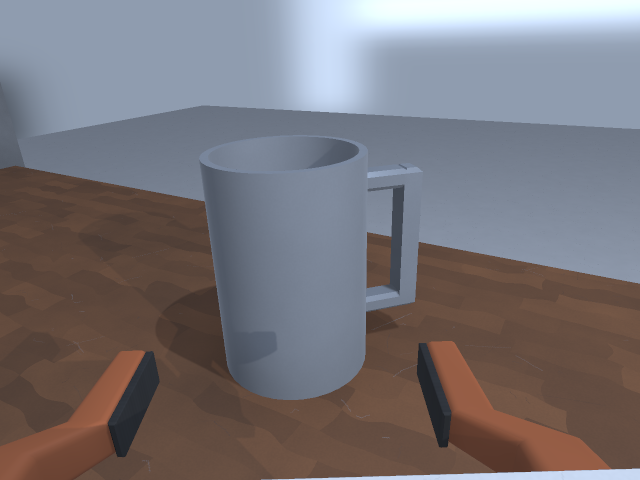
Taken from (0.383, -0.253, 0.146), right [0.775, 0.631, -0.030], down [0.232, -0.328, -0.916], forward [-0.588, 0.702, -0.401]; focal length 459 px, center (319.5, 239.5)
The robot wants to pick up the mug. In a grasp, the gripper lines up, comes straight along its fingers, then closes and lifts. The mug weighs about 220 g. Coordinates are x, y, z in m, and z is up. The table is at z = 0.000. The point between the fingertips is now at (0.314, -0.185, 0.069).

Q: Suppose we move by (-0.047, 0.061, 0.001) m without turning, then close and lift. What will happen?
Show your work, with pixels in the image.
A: Open fingertips: (222, 241) and (386, 236)
Their height above the table: 0.071 m
Way in: a finger hits the mug at (218, 234).
Answer: A finger hits the mug on the way in.

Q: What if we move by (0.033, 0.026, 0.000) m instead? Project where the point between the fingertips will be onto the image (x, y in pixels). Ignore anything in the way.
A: (450, 360)

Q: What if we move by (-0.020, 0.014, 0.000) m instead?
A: (270, 313)

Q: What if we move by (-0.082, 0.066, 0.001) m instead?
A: (254, 219)

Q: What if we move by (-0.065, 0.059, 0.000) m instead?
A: (269, 234)

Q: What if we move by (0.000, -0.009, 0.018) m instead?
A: (256, 320)

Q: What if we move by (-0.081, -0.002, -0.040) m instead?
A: (139, 367)

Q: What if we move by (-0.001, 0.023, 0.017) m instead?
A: (335, 269)

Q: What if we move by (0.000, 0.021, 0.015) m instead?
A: (334, 280)
